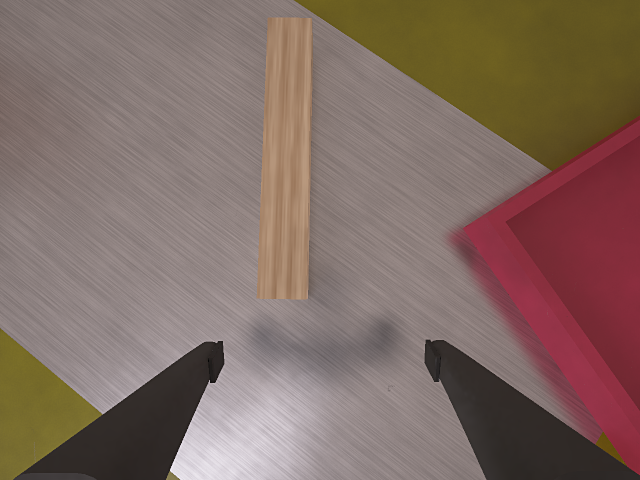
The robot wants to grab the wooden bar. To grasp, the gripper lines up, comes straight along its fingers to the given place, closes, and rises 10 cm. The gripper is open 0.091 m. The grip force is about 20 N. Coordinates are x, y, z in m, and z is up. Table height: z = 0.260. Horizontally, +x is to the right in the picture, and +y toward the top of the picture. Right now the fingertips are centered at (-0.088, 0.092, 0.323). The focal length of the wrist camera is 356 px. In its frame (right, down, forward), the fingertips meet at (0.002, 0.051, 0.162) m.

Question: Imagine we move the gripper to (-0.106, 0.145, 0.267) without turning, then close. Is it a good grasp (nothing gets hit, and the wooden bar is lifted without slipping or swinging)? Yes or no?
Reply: Yes

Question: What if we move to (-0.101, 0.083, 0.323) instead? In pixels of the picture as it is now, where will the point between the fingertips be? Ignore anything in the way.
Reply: (295, 371)

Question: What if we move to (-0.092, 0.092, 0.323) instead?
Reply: (313, 351)

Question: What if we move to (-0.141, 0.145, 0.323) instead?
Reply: (211, 234)

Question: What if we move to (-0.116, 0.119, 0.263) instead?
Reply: (278, 291)

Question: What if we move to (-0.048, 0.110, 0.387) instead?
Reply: (465, 324)

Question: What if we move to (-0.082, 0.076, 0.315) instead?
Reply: (335, 383)
